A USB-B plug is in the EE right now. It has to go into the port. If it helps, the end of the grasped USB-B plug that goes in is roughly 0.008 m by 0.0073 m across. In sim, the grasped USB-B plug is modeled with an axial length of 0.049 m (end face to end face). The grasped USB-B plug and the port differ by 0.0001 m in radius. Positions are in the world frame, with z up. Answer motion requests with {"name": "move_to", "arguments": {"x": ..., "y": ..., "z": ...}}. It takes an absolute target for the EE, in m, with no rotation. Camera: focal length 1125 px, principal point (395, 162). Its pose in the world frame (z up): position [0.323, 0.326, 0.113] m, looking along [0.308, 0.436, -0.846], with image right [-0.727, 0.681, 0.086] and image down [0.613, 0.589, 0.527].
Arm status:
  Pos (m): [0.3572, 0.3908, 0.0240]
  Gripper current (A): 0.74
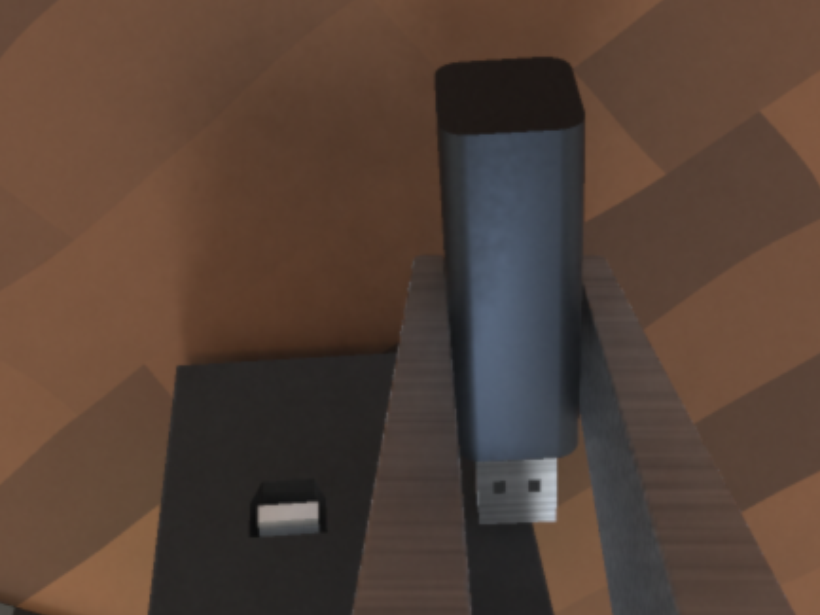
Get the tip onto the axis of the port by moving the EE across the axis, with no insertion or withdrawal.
{"name": "move_to", "arguments": {"x": 0.3749, "y": 0.3743, "z": 0.0217}}
